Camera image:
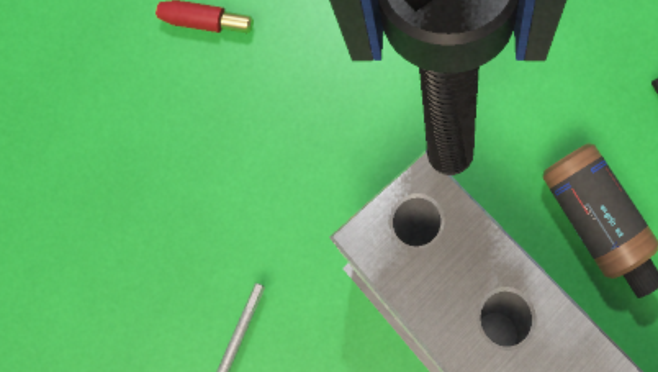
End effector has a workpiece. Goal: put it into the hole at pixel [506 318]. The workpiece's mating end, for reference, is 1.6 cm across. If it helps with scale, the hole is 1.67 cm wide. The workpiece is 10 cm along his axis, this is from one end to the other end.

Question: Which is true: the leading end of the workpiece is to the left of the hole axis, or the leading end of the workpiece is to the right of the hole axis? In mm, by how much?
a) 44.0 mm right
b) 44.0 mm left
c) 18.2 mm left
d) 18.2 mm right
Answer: c

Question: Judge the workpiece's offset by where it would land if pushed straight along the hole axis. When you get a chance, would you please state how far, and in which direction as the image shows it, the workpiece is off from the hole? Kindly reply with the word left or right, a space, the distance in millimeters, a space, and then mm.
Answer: left 18.2 mm

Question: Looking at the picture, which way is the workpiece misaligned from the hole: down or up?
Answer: Up

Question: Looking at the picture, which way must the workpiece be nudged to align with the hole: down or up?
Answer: Down

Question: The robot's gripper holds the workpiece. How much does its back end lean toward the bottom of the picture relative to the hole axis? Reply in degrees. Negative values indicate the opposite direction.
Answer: -2

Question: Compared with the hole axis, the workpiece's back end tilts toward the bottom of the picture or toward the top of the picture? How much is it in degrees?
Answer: Up, 2°

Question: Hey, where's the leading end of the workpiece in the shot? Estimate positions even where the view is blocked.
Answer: (450, 153)

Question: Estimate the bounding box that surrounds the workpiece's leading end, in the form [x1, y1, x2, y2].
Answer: [429, 134, 471, 174]

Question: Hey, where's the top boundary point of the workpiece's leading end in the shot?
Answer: (450, 134)

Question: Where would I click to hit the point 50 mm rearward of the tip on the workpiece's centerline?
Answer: (449, 86)

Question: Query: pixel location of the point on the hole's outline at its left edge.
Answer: (480, 318)

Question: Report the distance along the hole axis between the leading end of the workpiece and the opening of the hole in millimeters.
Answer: Can't tell exactly from nearly end-on: about 0 to 19 mm. A side view would settle it.

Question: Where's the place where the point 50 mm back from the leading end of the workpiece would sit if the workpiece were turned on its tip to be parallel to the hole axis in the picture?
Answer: (449, 93)

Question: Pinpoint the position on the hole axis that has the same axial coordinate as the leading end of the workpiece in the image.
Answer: (509, 312)
